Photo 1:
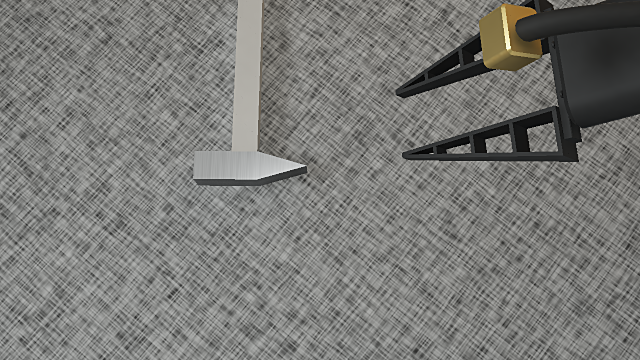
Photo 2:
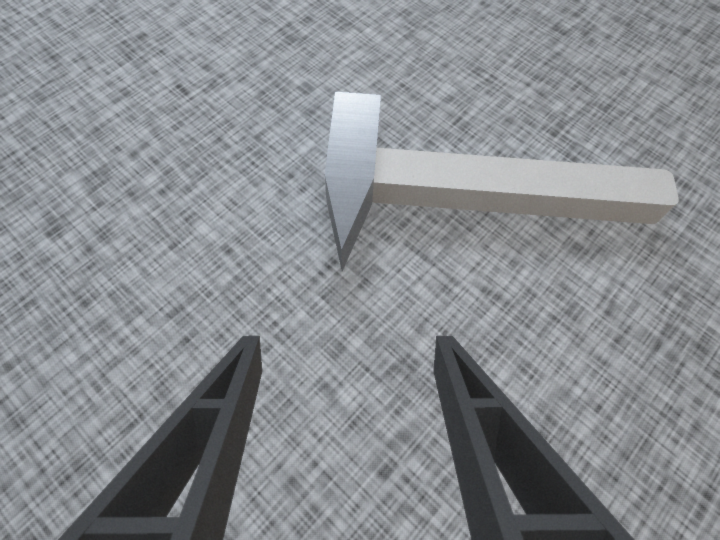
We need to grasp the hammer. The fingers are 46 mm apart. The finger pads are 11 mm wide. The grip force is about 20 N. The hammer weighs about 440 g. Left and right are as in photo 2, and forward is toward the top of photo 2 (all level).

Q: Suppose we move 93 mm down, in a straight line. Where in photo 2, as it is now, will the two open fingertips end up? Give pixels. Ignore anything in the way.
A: (293, 418) and (401, 417)

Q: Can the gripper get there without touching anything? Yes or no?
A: Yes

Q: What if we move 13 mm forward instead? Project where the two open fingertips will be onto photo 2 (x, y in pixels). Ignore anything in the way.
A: (264, 309) and (431, 309)

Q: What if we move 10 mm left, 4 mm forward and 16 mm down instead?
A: (235, 356) and (391, 356)
